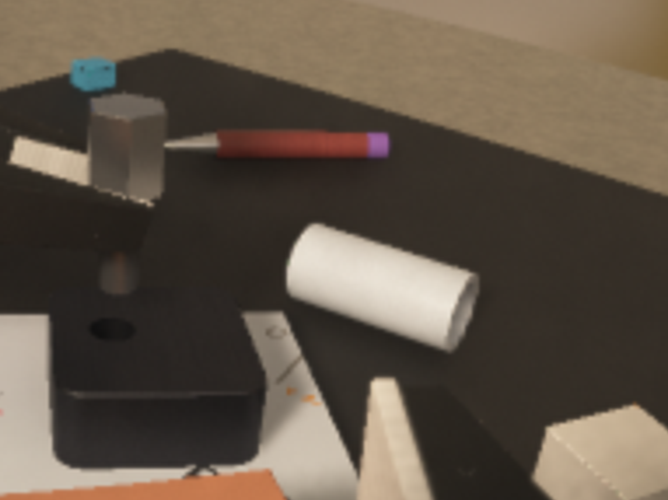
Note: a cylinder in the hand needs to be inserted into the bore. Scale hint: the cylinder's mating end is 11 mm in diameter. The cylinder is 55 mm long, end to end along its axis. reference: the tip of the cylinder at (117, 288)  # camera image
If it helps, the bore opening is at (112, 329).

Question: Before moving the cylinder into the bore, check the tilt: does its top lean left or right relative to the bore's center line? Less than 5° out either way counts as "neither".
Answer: neither
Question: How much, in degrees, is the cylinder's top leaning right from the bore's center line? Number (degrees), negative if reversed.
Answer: 0.0
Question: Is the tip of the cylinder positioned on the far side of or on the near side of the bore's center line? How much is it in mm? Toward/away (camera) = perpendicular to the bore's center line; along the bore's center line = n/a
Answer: far side, 1 mm
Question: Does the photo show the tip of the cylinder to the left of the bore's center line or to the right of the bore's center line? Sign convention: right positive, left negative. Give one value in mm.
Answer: 1
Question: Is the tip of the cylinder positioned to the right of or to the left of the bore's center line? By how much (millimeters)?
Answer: right, 1 mm
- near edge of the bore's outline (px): (111, 341)
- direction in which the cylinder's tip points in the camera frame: [-0.07, 0.93, 0.35]
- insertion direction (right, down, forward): [-0.07, 0.93, 0.35]
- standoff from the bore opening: 13 mm
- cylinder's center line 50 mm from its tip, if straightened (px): (126, 122)
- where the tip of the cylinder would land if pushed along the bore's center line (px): (115, 328)
